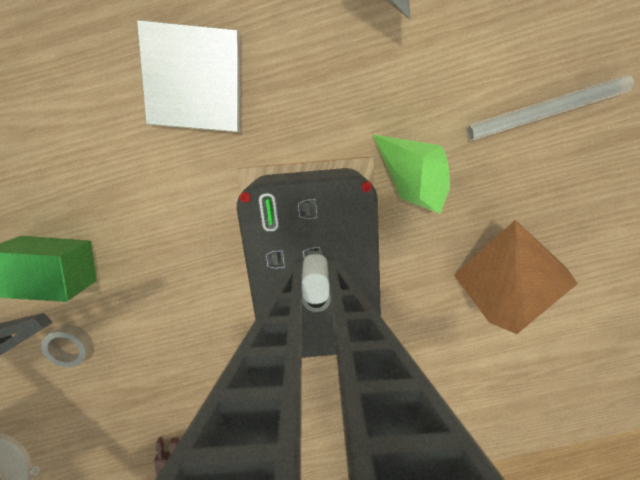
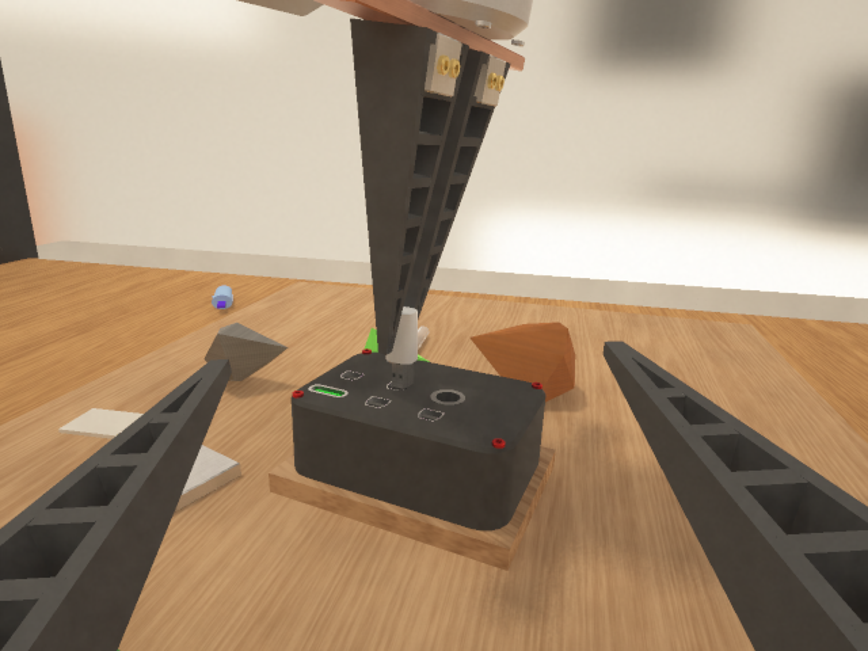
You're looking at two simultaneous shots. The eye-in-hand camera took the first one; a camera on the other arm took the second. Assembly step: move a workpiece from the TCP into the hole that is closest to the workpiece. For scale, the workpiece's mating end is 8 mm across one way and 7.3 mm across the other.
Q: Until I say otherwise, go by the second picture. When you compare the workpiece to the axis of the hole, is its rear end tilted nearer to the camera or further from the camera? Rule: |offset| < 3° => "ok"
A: ok
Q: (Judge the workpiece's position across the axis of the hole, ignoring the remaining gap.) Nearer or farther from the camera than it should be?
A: farther
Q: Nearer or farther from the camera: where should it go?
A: nearer
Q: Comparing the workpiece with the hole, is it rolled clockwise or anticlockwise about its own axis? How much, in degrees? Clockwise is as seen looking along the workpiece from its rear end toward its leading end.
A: 3° clockwise
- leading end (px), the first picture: [315, 258]
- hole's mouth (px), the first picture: [312, 256]
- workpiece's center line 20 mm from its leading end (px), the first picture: [315, 274]
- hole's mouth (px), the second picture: [397, 386]
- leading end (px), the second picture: [401, 384]
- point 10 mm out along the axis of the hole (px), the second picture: [398, 365]
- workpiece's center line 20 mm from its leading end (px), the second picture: [401, 342]
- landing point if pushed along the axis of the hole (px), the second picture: [401, 385]
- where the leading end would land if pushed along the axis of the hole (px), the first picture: [315, 258]
